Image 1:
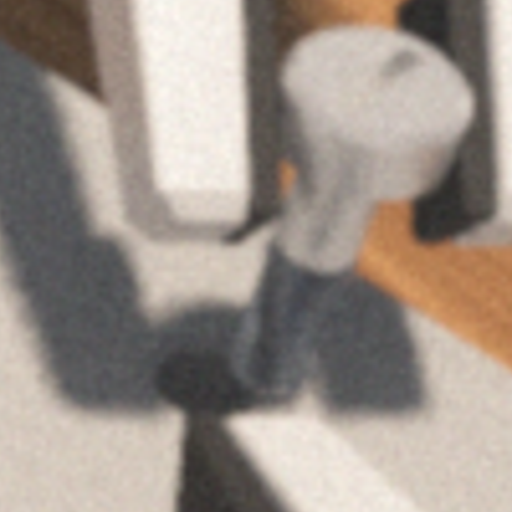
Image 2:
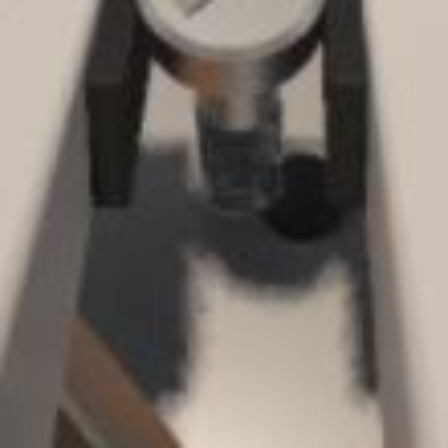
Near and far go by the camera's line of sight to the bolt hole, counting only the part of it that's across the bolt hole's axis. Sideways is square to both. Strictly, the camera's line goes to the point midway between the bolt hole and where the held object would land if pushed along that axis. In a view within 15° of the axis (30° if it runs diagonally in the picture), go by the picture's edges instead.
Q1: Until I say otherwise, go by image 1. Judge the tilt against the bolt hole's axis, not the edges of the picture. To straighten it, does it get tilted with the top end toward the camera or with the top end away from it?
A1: Top away

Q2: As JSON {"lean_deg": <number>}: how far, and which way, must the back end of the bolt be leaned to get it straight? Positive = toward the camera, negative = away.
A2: {"lean_deg": -2}

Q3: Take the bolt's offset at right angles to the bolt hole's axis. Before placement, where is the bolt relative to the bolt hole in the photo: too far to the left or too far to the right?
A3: It's too far to the right.

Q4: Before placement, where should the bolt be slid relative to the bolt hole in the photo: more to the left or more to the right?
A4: It should be slid more to the left.

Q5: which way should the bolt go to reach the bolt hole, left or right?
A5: left
